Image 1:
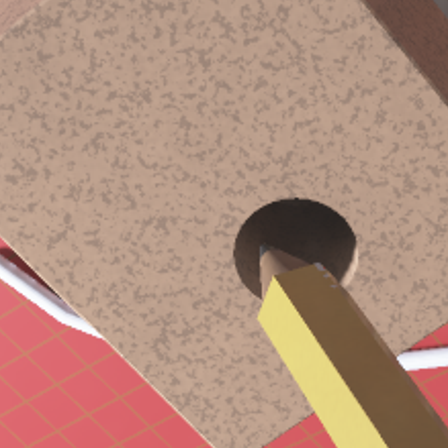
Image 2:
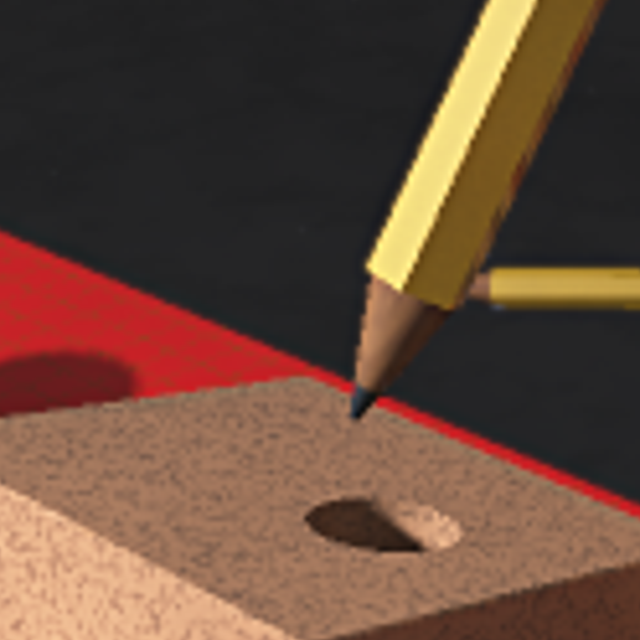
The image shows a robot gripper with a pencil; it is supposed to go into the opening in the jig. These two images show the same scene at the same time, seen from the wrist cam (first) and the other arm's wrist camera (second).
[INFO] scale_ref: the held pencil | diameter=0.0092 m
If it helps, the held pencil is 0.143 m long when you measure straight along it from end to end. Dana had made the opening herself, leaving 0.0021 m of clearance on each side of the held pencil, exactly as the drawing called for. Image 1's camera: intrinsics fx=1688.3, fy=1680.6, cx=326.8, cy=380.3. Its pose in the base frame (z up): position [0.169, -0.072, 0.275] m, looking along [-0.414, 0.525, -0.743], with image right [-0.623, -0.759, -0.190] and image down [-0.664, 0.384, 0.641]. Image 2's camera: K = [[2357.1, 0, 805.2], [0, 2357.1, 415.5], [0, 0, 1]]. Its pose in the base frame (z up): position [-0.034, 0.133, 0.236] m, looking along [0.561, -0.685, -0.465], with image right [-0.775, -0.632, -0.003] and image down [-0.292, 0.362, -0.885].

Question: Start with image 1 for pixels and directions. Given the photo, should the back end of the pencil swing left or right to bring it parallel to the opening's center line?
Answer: left

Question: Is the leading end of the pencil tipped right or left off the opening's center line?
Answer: left

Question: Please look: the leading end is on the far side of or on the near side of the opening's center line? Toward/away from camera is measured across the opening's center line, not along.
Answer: near side

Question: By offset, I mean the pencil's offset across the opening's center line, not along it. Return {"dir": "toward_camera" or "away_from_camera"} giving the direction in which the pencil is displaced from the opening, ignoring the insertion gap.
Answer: {"dir": "toward_camera"}

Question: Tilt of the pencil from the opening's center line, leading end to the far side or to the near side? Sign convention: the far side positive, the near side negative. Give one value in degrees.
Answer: 1
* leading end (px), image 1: [264, 247]
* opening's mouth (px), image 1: [295, 254]
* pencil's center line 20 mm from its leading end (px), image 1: [326, 339]
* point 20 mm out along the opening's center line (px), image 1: [295, 348]
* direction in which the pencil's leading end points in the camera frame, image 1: [-0.32, -0.49, 0.81]
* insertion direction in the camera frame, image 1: [-0.01, -0.52, 0.85]
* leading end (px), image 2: [354, 418]
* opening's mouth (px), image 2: [384, 524]
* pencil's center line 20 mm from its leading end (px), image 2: [449, 212]
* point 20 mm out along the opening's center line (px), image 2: [410, 301]
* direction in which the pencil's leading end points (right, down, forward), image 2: [-0.44, 0.88, 0.17]
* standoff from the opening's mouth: 7.8 mm
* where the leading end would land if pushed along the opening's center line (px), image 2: [344, 503]
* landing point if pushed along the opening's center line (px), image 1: [265, 214]

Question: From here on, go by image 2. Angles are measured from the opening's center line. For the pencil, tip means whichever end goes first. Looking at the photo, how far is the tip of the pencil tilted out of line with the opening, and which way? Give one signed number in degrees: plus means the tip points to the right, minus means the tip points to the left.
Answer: -17°

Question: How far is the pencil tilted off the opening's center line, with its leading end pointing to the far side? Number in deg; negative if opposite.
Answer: -2

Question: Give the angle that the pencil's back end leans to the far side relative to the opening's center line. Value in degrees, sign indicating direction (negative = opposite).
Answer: 2
